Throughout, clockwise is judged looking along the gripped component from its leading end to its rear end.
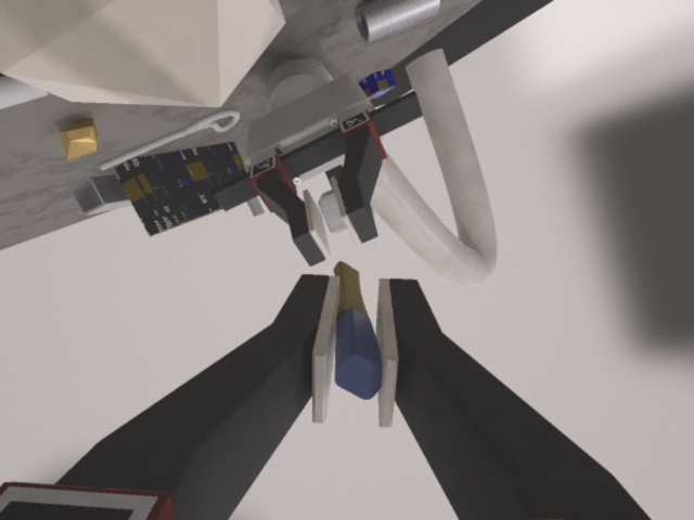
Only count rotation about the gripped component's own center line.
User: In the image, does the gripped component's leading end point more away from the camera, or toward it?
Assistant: Away
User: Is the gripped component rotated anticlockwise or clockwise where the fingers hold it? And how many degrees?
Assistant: Anticlockwise, 31°
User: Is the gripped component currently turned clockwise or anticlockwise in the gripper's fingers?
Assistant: Anticlockwise
